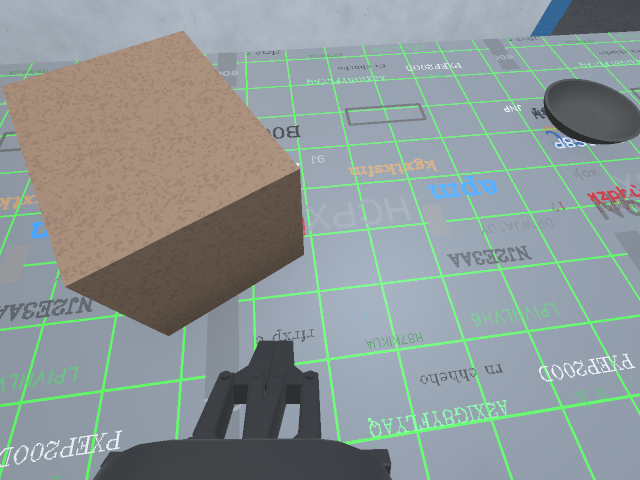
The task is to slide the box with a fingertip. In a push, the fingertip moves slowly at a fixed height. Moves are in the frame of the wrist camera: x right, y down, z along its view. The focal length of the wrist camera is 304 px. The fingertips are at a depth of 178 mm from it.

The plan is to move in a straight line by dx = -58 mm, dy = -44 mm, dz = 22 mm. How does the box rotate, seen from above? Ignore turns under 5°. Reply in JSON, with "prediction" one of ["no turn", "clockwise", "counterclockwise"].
{"prediction": "clockwise"}
